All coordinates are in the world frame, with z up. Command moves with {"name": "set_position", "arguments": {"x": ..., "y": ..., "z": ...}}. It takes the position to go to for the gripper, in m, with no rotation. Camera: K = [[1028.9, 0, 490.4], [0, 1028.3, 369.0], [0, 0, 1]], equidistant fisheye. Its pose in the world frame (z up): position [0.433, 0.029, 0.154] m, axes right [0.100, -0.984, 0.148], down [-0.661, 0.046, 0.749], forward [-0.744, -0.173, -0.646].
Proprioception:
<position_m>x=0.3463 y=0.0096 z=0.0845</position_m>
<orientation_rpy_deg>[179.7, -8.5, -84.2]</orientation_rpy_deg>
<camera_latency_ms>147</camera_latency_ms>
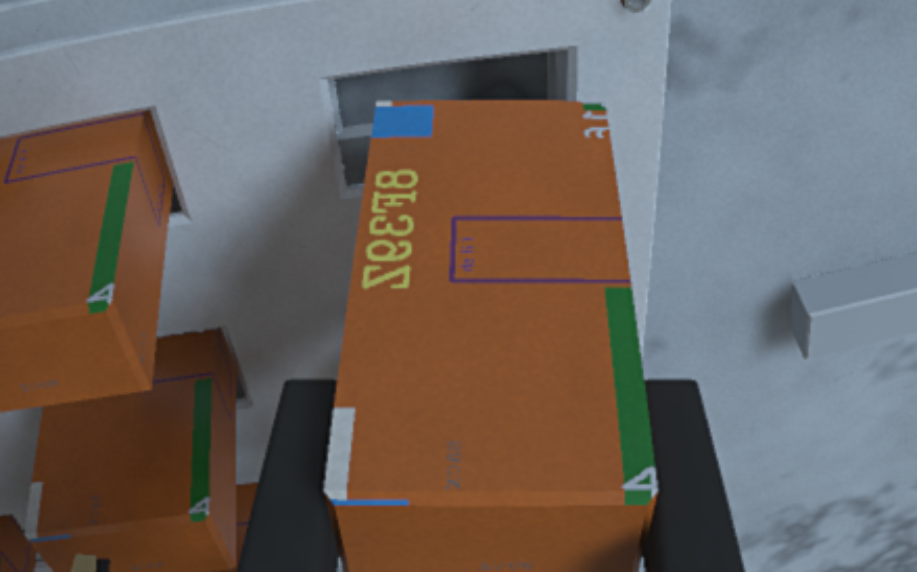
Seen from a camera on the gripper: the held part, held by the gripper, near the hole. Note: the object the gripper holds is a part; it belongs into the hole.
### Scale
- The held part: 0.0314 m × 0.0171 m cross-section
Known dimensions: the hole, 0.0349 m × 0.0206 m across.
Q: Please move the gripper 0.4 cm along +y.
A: {"name": "set_position", "arguments": {"x": 0.3463, "y": 0.0136, "z": 0.0845}}
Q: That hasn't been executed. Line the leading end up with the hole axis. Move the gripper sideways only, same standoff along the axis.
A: {"name": "set_position", "arguments": {"x": 0.3449, "y": 0.0139, "z": 0.0845}}
